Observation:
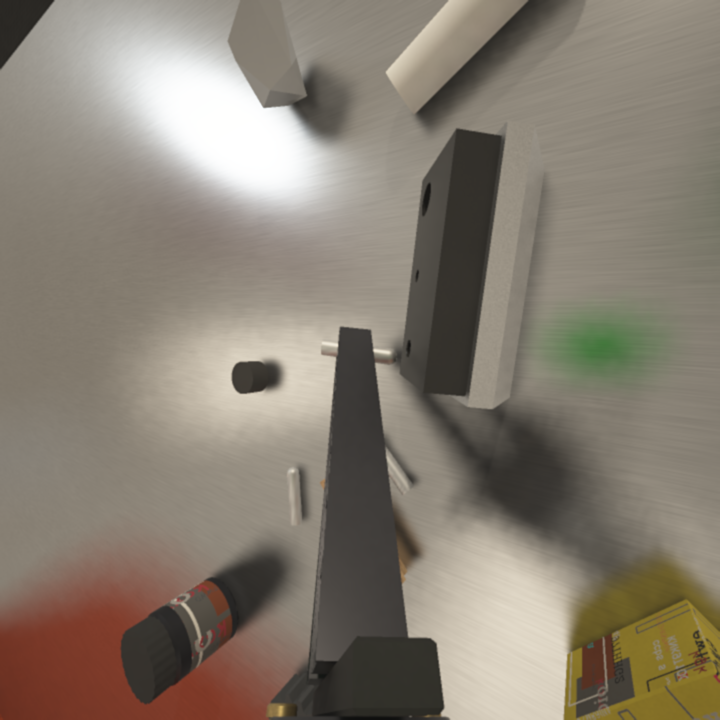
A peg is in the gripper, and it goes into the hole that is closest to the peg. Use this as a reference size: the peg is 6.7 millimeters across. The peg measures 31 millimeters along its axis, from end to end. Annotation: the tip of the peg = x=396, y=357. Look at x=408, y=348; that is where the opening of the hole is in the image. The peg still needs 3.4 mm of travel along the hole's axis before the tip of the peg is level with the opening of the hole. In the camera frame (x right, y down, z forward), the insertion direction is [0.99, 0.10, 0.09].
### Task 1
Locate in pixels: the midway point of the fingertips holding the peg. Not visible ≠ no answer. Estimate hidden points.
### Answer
x=352, y=344

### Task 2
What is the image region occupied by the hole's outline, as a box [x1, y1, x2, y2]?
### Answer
[406, 339, 410, 357]

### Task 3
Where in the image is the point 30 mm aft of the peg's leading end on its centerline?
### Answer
x=326, y=347

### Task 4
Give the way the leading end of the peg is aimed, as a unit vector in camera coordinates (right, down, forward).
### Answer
[0.97, 0.14, -0.17]

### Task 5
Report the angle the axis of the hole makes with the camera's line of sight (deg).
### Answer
77°

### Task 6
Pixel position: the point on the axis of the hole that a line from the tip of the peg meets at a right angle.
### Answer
x=399, y=347

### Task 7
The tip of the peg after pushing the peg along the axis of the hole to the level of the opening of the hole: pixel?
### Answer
x=405, y=358

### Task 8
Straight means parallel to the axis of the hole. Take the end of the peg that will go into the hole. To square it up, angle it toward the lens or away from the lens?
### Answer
Away from the lens

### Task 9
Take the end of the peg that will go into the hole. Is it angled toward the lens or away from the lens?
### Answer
Toward the lens

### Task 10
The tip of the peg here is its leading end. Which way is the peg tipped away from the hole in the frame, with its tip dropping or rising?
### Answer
dropping

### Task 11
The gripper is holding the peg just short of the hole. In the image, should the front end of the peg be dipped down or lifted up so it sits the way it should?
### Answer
up

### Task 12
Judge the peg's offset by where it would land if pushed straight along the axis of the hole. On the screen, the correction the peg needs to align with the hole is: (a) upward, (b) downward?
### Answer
(a) upward

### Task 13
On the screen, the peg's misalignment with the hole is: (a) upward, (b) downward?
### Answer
(b) downward

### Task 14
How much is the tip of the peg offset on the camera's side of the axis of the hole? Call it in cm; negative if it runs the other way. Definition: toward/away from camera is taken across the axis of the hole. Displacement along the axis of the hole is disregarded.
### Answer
-0.38
